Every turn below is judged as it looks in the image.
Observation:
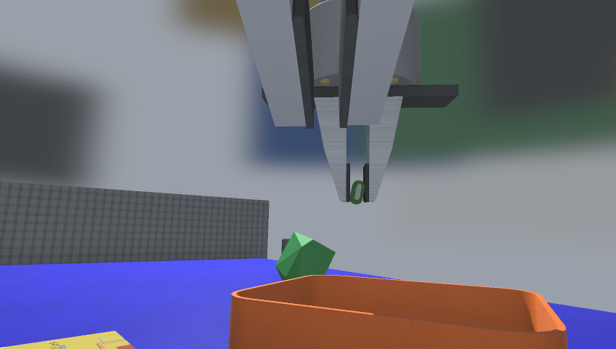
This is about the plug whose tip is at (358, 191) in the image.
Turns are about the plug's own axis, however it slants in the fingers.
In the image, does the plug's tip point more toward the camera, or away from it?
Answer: toward
